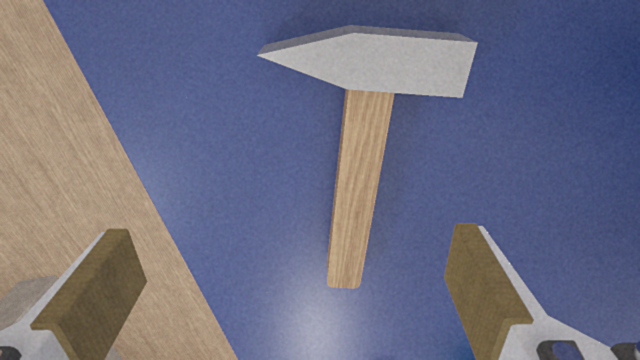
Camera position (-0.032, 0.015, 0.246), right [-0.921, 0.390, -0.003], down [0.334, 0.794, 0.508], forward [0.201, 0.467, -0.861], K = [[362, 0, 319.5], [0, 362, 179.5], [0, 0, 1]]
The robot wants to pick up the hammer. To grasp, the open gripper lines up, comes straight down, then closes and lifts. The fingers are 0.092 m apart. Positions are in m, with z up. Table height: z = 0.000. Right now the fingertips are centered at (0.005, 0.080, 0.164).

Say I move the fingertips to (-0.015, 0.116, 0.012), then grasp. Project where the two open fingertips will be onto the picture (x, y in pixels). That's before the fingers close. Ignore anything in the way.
(290, 134) and (422, 131)

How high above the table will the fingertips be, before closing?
0.012 m

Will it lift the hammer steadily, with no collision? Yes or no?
No

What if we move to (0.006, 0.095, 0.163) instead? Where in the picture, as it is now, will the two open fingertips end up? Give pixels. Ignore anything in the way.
(165, 288) and (453, 285)

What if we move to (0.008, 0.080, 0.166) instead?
(129, 262) and (440, 258)

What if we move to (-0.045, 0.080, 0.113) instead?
(299, 129) and (535, 124)

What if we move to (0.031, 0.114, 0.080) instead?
(205, 209) and (370, 206)

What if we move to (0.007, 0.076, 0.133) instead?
(165, 192) and (416, 188)

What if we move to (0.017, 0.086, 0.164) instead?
(121, 282) and (415, 278)

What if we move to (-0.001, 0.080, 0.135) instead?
(186, 196) and (440, 192)
